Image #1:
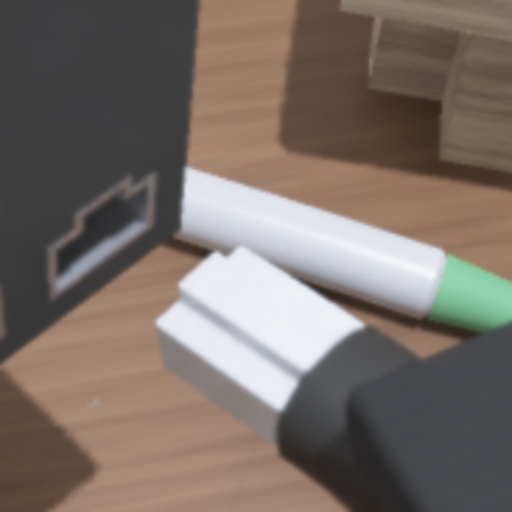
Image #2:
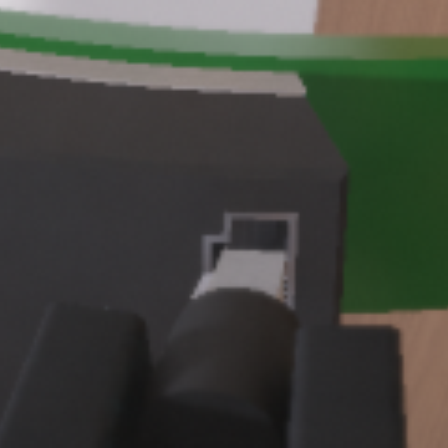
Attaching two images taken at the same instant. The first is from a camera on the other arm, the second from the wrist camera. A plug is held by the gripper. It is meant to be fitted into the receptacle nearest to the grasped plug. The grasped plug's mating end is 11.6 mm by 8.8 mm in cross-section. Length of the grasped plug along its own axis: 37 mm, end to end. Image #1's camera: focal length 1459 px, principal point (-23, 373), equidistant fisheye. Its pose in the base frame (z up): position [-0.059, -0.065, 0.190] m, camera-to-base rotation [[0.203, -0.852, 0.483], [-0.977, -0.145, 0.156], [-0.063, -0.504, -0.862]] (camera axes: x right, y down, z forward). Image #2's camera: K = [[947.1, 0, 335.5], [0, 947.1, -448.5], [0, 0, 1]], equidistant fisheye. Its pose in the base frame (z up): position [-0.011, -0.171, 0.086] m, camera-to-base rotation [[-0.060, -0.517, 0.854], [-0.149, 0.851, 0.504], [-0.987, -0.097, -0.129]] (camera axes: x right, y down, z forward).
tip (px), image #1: (200, 305)
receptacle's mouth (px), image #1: (102, 237)
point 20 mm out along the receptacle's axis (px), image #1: (249, 369)
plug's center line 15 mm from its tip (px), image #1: (324, 389)
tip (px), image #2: (255, 297)
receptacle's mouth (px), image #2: (258, 262)
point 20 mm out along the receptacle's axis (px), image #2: (275, 332)
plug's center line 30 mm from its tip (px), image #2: (220, 420)
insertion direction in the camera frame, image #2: [-0.15, 0.34, 0.93]
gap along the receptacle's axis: 12.5 mm
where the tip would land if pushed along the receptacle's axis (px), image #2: (247, 256)
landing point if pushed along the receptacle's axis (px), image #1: (108, 223)

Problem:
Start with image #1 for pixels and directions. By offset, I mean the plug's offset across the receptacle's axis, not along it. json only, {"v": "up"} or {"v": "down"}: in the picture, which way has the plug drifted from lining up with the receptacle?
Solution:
{"v": "up"}

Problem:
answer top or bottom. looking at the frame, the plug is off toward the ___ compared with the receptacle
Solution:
top

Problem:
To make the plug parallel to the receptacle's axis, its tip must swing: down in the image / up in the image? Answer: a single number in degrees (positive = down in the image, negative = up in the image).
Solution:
-6.9

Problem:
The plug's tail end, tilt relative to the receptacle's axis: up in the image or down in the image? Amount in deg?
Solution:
up, 6.9°

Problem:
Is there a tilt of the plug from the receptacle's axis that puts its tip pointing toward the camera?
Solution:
no

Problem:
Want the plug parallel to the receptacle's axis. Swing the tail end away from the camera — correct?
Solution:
yes

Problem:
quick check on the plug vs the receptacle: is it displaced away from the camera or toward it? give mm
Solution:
toward the camera, 0.9 mm

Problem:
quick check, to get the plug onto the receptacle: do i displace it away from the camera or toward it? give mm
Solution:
away from the camera, 0.9 mm

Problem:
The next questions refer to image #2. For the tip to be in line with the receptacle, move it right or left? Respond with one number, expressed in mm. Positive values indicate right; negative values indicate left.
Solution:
1.2

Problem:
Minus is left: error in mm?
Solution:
-1.2 mm
